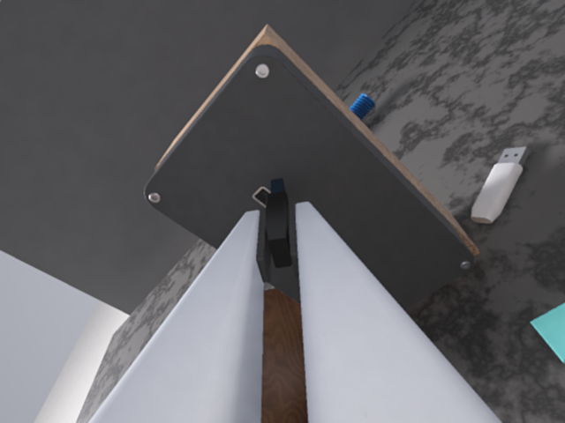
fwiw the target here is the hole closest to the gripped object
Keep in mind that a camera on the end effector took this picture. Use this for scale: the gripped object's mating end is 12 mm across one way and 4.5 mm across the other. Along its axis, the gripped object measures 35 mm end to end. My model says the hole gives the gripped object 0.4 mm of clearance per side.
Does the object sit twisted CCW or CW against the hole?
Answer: It sits twisted 36.1° CW.
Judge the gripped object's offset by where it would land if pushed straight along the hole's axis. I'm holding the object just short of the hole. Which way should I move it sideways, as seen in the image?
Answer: Left.
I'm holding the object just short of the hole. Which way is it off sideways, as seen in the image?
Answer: Right.
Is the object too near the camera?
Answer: Yes
